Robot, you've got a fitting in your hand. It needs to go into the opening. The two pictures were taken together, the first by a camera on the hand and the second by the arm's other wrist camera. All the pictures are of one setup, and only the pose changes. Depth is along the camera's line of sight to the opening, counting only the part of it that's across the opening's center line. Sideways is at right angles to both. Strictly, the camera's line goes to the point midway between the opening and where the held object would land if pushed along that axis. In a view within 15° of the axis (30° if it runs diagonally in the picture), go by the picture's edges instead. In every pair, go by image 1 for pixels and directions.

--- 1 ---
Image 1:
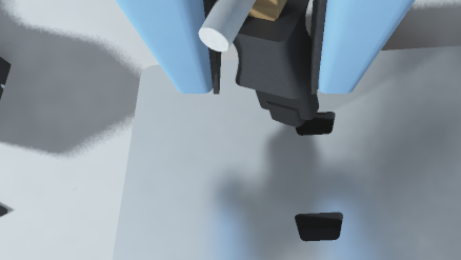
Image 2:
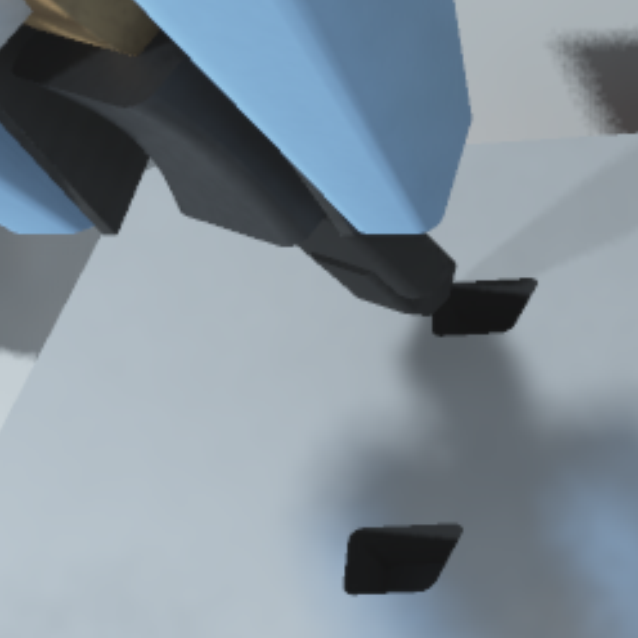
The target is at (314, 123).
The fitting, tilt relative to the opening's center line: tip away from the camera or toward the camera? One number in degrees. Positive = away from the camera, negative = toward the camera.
6
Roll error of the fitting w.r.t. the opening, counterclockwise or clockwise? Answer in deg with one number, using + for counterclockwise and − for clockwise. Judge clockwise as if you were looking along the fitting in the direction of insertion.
-25
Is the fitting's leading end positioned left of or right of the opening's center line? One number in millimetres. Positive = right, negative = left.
-3.9
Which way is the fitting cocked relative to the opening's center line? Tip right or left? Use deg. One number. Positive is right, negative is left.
6
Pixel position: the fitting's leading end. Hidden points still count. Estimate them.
(293, 121)
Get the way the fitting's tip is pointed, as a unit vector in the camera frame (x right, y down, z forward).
[0.19, 0.45, 0.87]

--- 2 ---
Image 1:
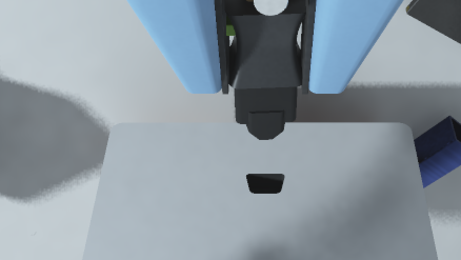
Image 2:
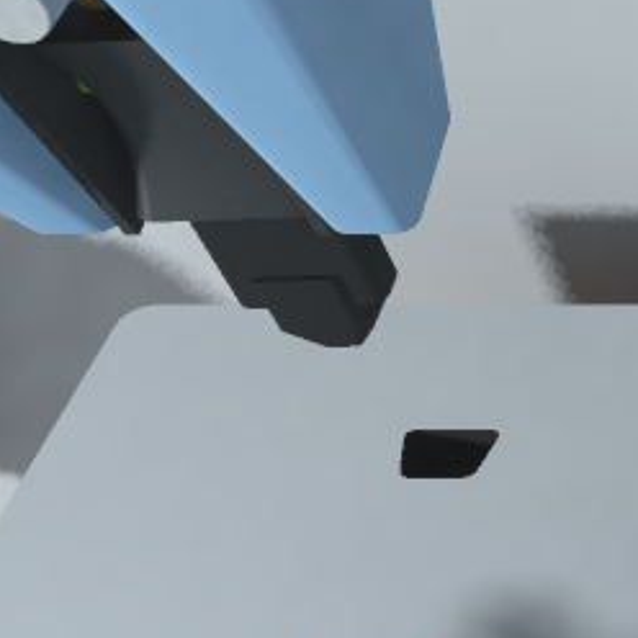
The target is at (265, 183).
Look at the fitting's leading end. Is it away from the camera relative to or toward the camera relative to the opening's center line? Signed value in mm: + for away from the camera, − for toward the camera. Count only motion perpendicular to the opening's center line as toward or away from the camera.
-3.8
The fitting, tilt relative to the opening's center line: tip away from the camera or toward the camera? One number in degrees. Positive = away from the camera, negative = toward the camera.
0
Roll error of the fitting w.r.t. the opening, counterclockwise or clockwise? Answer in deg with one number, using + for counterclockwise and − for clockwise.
3
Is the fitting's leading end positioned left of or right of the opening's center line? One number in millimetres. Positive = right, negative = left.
0.0
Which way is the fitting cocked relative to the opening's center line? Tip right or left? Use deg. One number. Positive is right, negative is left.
0
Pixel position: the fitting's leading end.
(265, 135)
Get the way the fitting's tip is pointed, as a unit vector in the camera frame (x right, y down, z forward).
[0.00, 0.63, 0.77]

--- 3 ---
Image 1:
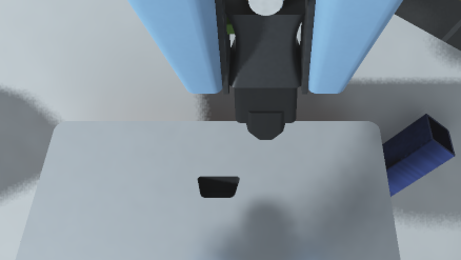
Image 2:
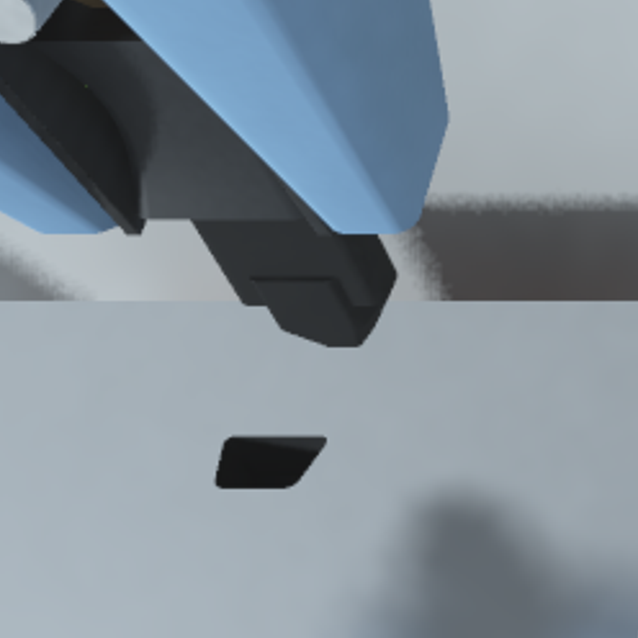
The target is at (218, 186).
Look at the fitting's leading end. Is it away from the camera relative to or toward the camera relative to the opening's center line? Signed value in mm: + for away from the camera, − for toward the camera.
3.5
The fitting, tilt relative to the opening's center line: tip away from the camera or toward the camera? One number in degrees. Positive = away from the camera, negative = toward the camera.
0
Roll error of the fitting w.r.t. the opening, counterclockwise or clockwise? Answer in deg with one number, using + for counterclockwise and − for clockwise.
0
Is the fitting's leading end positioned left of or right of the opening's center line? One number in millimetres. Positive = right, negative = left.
9.6
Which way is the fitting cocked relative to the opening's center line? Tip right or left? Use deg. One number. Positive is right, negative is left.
0
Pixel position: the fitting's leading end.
(265, 135)
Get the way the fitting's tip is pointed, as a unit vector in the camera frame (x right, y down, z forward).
[0.00, 0.63, 0.77]

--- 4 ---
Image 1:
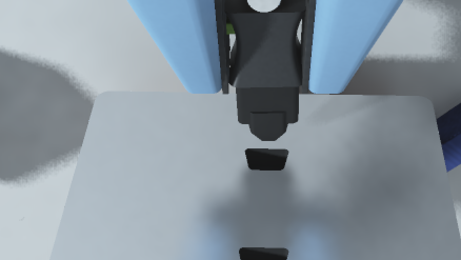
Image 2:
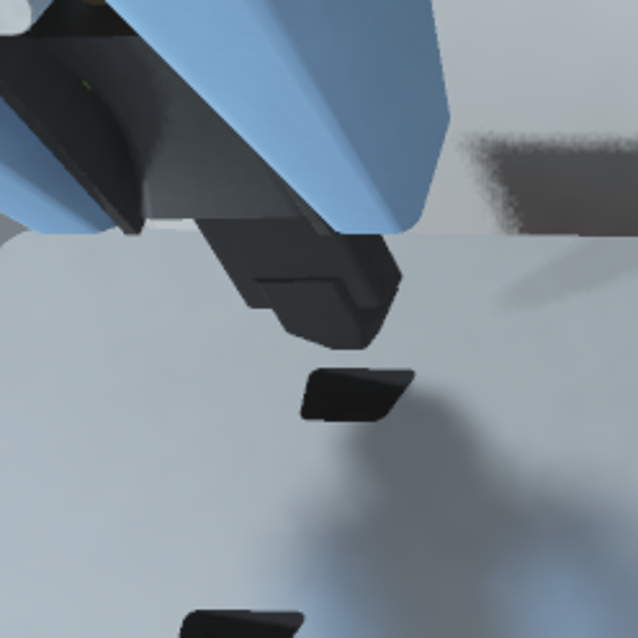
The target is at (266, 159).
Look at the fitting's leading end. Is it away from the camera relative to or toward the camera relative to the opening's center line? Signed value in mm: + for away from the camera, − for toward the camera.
2.8
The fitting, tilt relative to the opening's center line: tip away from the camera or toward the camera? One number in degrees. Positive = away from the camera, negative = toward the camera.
-1
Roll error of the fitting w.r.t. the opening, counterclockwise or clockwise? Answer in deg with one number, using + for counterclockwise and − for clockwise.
1
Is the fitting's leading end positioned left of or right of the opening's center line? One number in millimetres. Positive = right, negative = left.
0.4
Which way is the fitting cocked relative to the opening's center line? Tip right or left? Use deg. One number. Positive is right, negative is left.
1
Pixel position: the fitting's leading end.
(268, 136)
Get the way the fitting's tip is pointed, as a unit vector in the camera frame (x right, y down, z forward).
[0.02, 0.65, 0.76]

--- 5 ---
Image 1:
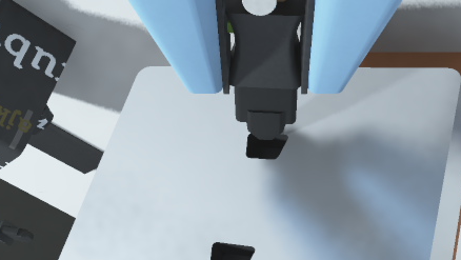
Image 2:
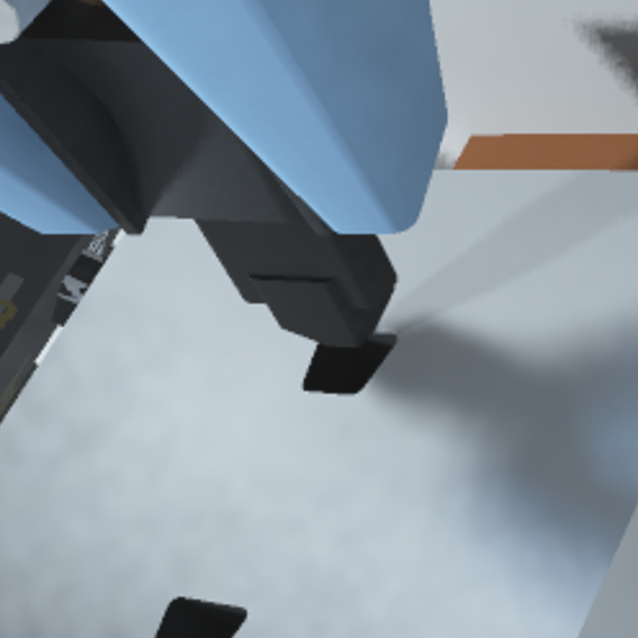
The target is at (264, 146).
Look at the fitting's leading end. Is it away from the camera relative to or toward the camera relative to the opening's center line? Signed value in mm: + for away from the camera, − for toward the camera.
1.4
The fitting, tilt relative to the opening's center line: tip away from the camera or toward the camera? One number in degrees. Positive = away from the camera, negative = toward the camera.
-2
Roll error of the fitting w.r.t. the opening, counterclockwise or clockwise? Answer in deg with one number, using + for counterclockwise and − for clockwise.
13
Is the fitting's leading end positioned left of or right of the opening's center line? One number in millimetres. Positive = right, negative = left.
1.2
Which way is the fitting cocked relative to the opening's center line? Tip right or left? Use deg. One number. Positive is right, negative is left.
-21
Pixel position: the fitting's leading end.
(266, 135)
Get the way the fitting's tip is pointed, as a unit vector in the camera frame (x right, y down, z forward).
[0.00, 0.63, 0.77]

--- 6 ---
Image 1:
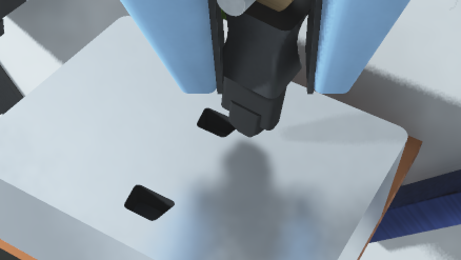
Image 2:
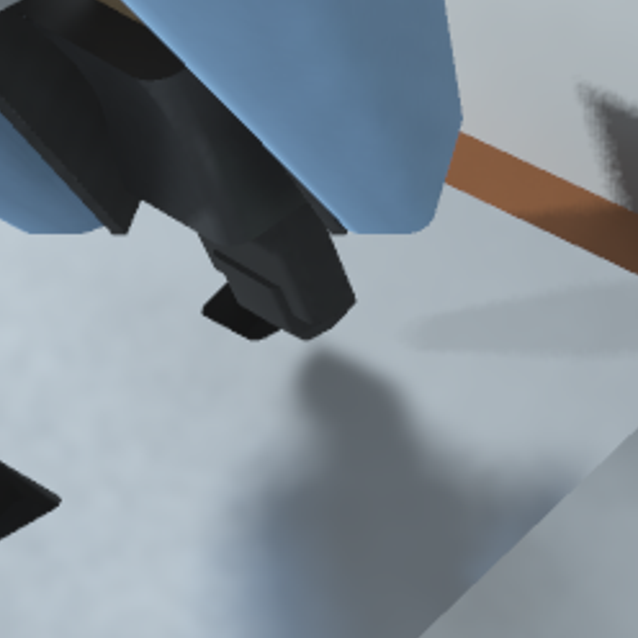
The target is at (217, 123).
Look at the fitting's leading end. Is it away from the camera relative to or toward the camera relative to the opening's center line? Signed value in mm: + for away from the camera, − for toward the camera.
-3.7
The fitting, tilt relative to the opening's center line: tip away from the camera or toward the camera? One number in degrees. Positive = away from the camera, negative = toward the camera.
3
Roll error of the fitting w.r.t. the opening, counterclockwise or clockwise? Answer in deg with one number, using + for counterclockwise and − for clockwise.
0
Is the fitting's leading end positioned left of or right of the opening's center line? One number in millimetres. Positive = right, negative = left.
5.8
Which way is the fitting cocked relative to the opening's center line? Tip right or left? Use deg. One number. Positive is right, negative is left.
-4
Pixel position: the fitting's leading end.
(246, 130)
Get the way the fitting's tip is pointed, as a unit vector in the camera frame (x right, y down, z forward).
[-0.14, 0.58, 0.80]
